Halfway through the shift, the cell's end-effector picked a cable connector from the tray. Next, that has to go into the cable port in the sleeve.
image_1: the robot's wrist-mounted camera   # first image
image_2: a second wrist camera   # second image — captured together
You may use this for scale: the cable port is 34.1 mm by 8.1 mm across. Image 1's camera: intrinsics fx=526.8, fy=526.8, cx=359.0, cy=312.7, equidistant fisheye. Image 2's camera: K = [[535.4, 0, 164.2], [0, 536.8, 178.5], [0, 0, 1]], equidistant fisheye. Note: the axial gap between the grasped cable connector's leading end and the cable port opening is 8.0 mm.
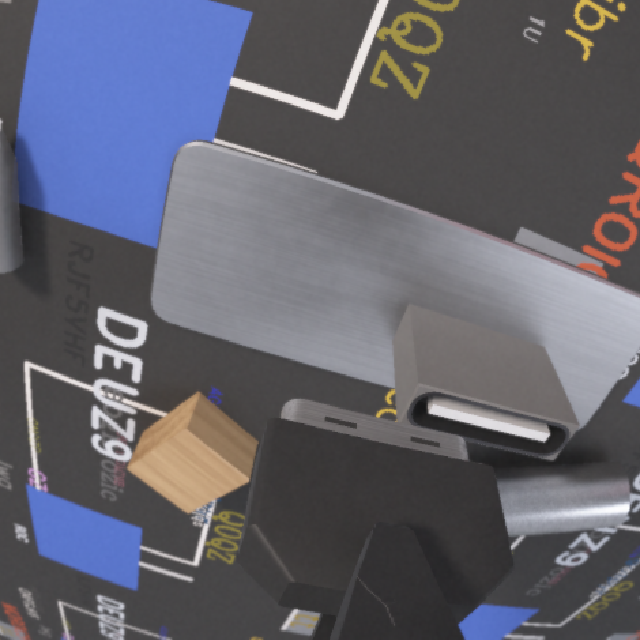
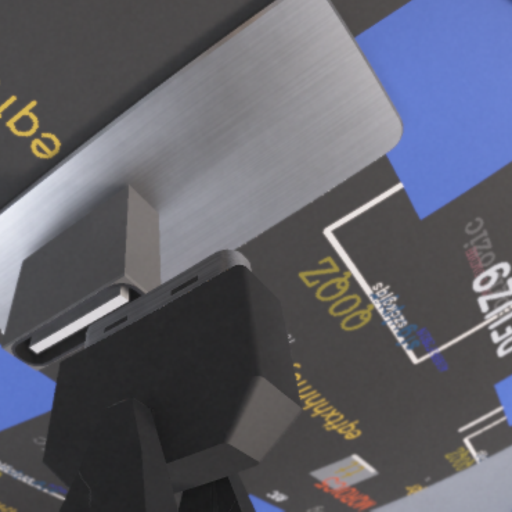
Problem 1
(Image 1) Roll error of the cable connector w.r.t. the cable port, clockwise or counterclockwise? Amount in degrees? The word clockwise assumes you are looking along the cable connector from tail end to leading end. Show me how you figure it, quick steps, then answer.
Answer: Across its leading end, its midline runs from (282, 409) to (462, 451)
Matched to the cable port, that would run from (282, 408) to (461, 452)
So it's rolled about 1° counterclockwise
Answer: counterclockwise, 1°
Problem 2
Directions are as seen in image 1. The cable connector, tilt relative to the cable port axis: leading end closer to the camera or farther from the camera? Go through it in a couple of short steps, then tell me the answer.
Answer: If it were straight, the cable connector would be seen about 44° from end-on
It's seen about 46° from end-on
Its tail end leans 46 - 44 = 2° farther from the camera, so its leading end points closer to the camera
Answer: closer
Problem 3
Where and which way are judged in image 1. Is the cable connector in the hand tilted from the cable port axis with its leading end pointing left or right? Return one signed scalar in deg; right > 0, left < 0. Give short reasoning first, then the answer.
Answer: Leading end at (375, 432)
10 mm back along its center line: (376, 476)
If it were straight, that would be at (376, 475)
The difference has a component of 0.2 px right
At about 6.19 px/mm, that's 0.2 / 6.19 = 0.0 mm
Its tail end leans asin(0.0 / 10) = 0° that way
Answer: 0
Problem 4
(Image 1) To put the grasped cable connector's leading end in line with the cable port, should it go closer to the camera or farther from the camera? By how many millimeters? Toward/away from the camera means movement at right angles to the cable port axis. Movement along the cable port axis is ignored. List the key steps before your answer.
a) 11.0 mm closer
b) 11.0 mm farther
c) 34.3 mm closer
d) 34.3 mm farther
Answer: Image 1: leading end at (375, 432), cable port at (493, 427)
Image 2: leading end at (164, 302), cable port at (75, 329)
Let g be the gap along the axis, d the offset away from image 1's camera, and s the offset to the right in image 1
s ≈ -21.6 mm
In image 1 it looks -4.1 mm out along the axis: 0.71 g + 0.7 d + 0.1 s = -4.1
In image 2 it looks 14.5 mm across the axis (right is positive): -0.98 d - 0.17 s = 14.5
Solving: g = 8.2 mm, d = -11.0 mm
Answer: b
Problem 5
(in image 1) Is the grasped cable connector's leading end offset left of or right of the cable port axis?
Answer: left
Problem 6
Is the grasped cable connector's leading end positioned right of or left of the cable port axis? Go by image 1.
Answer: left
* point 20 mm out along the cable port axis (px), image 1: (512, 506)
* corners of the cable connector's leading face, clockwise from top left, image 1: (287, 393), (471, 437), (453, 464), (277, 424)
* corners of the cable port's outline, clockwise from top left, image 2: (8, 349), (123, 281), (151, 303), (36, 367)
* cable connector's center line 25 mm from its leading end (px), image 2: (162, 428)
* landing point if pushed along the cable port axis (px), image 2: (162, 271)
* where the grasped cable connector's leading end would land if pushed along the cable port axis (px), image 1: (375, 402)
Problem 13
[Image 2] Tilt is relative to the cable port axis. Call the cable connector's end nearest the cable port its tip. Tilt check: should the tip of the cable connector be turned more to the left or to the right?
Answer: left
